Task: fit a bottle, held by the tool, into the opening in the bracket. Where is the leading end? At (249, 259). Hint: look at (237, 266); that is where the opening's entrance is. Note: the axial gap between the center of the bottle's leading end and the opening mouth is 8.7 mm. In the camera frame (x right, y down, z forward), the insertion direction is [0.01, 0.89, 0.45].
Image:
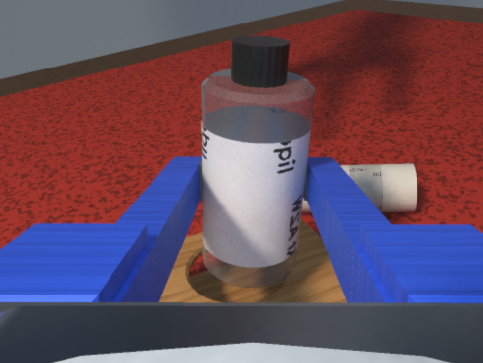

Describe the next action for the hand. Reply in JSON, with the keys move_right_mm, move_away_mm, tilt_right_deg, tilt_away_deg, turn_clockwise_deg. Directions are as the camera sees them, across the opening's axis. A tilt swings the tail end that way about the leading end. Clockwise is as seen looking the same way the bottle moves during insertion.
{"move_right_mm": -4.9, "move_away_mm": 7.1, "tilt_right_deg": -3, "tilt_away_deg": 0, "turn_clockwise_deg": 0}
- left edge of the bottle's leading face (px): (208, 259)
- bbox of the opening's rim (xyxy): [188, 238, 285, 301]
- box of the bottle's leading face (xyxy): [208, 236, 290, 287]
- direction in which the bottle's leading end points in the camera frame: [-0.05, 0.89, 0.45]
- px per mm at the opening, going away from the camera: 1.6
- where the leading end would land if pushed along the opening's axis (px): (249, 277)
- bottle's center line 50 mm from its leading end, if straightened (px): (247, 140)
